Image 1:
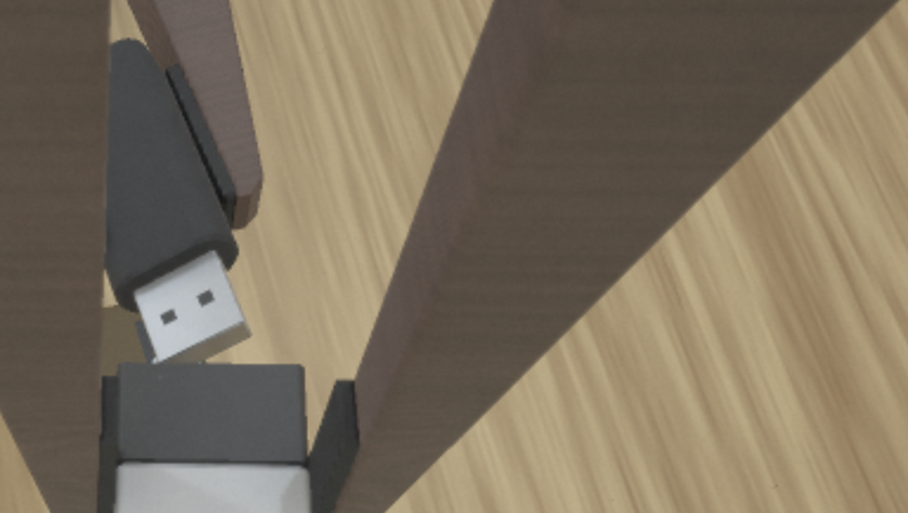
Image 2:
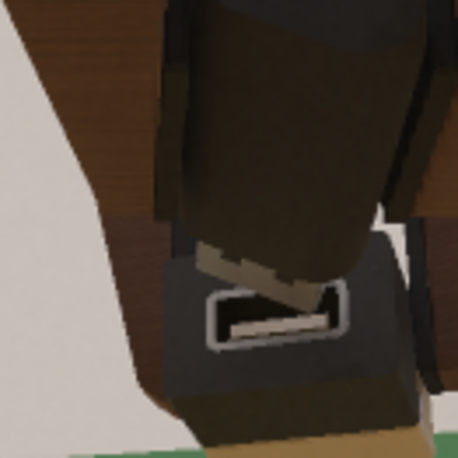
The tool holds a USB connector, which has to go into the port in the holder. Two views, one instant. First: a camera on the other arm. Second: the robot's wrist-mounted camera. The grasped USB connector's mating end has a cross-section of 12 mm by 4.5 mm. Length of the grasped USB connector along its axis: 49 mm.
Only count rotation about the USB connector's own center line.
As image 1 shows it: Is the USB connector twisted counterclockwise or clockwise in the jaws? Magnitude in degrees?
counterclockwise, 23.6°
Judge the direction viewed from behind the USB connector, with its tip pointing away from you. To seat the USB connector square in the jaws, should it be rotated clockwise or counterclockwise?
counterclockwise
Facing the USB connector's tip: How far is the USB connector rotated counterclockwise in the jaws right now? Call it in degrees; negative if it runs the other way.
+23.6
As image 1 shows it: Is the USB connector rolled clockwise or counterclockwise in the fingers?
counterclockwise
